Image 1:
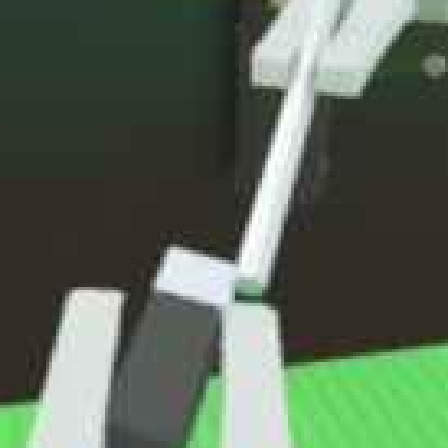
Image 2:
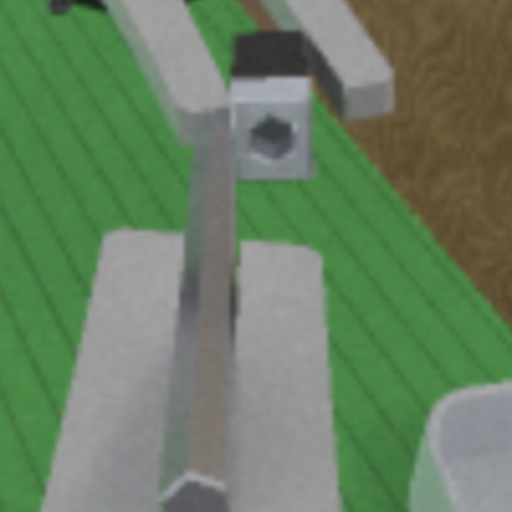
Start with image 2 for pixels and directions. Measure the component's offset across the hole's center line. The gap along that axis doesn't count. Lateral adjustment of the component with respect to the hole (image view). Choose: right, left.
Right
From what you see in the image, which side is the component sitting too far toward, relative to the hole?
The left
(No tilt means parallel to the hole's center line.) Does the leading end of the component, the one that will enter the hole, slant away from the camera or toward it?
away
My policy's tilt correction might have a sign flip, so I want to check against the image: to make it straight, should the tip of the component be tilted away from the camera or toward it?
The tip should be tilted toward the camera.
